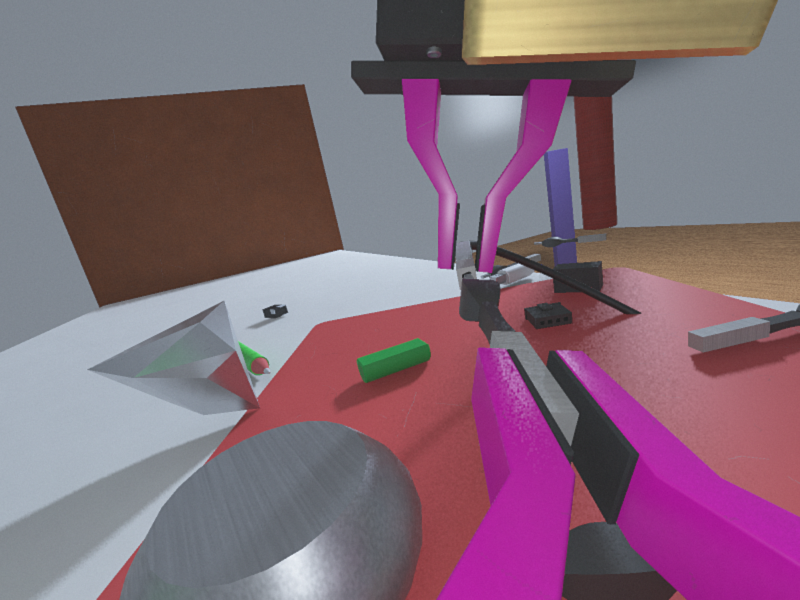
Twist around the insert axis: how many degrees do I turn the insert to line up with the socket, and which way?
15°, counterclockwise

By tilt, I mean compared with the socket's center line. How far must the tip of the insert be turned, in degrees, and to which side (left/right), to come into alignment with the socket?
7 degrees, right
